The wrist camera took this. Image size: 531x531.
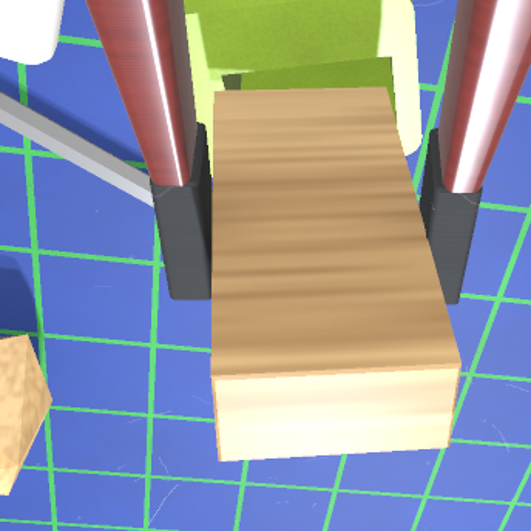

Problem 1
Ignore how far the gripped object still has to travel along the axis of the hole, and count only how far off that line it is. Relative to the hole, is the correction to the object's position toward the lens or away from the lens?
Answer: Away from the lens
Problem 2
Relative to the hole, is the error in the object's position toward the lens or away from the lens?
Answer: Toward the lens
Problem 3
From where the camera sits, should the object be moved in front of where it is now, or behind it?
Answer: behind
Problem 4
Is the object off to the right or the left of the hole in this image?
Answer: The left
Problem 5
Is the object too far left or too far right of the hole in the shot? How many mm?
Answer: Left, 2.5 mm
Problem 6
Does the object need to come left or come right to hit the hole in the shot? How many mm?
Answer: Right, 2.5 mm
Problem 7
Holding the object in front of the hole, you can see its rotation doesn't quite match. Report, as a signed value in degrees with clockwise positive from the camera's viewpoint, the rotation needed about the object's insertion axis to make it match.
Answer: -9 degrees
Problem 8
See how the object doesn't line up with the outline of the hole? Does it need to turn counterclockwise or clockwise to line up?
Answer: counterclockwise
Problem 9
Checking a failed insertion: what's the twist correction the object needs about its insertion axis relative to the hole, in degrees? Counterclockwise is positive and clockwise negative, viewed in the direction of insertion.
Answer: 9°
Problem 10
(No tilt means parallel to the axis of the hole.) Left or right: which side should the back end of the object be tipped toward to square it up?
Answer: Left
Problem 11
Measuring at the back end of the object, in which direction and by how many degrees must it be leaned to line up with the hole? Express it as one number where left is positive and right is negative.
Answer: +3°
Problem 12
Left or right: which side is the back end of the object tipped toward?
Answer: Right
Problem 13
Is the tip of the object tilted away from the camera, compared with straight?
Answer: Yes
